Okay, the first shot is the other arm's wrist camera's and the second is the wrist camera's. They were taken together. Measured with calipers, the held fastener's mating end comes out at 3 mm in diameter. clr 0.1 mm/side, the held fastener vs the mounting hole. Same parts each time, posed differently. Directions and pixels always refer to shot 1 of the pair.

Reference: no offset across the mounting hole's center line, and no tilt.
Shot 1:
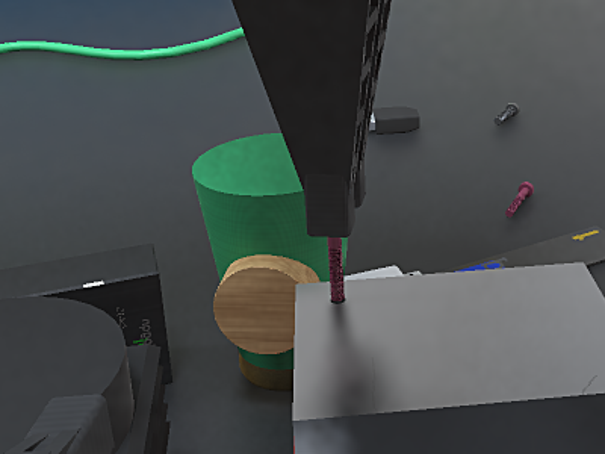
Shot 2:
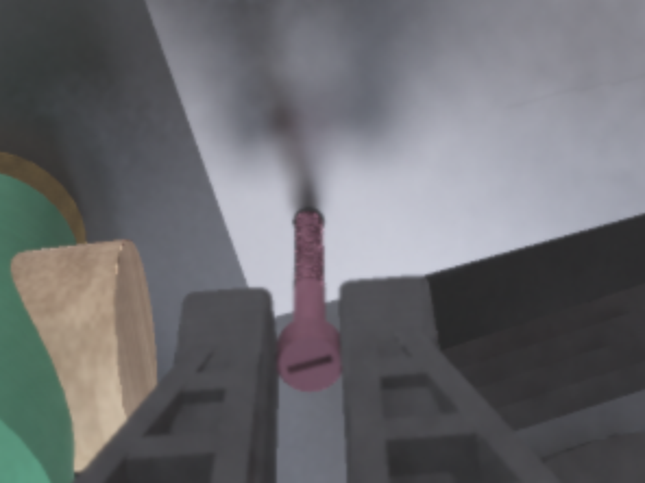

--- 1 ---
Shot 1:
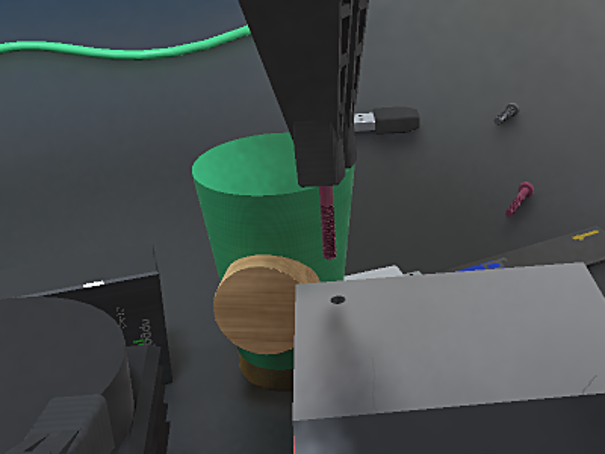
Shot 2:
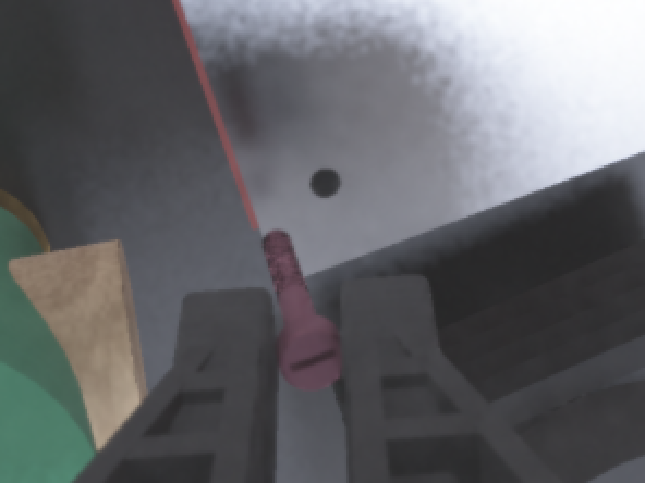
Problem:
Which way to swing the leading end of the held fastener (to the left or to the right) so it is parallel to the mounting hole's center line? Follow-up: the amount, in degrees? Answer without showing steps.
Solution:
0.0°
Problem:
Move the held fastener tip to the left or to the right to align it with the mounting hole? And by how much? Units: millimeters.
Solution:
1 mm right
